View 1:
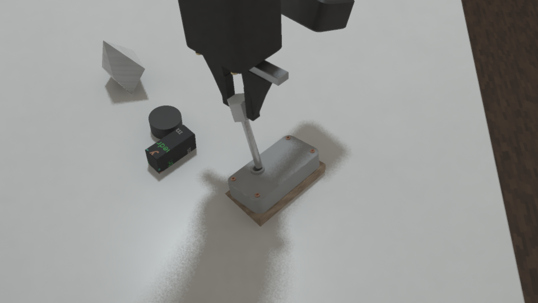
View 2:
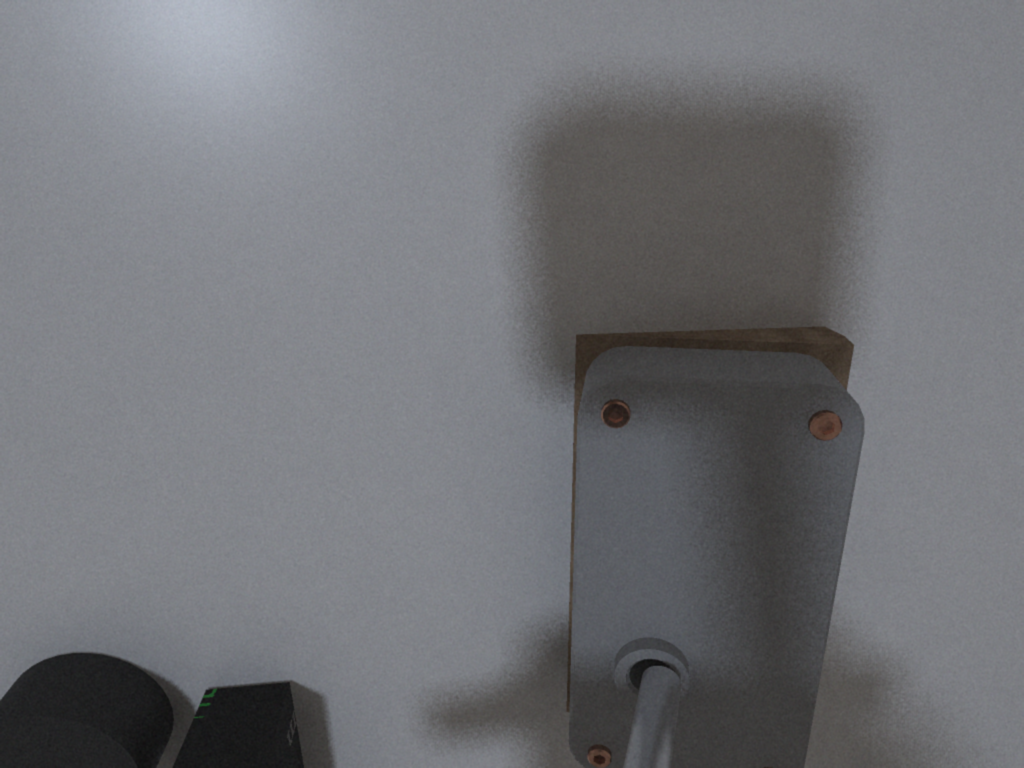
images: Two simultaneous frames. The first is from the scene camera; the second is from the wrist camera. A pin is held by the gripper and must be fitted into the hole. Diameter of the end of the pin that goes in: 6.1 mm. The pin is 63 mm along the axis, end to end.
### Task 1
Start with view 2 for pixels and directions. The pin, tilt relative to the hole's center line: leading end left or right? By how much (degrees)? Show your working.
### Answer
Leading end at (661,681)
10 mm back along its center line: (653,731)
If it were straight, that would be at (664,733)
The difference has a component of 10.9 px left
At about 7.17 px/mm, that's 10.9 / 7.17 = 1.5 mm
Its rear end leans asin(1.5 / 10) = 9° that way, so its leading end points right
Answer: right, 9°
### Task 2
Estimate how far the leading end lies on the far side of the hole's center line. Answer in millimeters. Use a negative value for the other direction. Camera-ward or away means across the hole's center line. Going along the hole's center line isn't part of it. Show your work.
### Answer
View 2: leading end at (661,681), hole at (651,679)
View 1: leading end at (259,166), hole at (257,167)
Let g be the gap along the axis, d the offset away from view 2's camera, and s the offset to the right in view 2
s ≈ 1.5 mm
In view 2 it looks 0.3 mm out along the axis: 0.67 g + 0.74 d - 0.01 s = 0.3
In view 1 it looks 0.9 mm out along the axis: 0.74 g - 0.45 d - 0.51 s = 0.9
Solving: g = 1.6 mm, d = -1.0 mm
Answer: -1.0
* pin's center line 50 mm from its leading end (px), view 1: (242,113)
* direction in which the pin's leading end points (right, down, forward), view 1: [0.23, 0.79, 0.56]
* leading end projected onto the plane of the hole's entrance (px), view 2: (661,674)
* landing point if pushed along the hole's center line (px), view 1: (259,167)
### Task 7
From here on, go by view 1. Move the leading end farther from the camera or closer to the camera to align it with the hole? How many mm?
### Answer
farther, 0.4 mm
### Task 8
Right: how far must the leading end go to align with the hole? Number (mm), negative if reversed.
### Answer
-1.8
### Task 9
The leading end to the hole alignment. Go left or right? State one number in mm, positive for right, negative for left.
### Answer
-1.8
